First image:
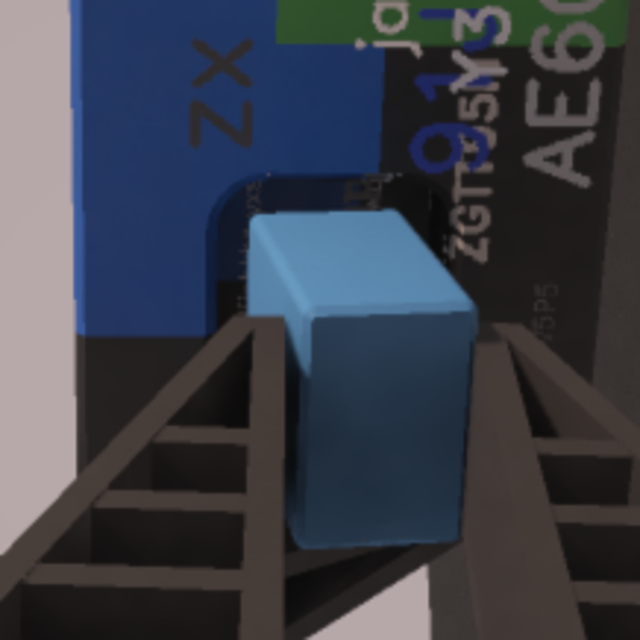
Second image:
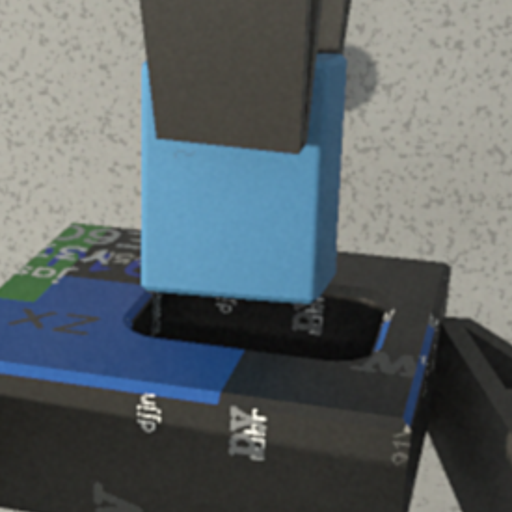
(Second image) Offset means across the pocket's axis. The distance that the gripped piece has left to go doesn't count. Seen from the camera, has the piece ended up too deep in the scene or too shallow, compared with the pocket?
Too shallow
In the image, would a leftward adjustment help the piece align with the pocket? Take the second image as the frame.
No
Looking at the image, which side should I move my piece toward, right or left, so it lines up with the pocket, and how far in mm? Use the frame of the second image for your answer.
Right, 2 mm
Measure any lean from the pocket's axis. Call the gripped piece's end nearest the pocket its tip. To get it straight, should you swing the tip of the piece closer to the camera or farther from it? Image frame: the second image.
farther
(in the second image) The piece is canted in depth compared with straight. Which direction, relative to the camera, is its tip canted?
Toward the camera
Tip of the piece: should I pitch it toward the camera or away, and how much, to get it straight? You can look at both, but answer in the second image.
Away, 7°
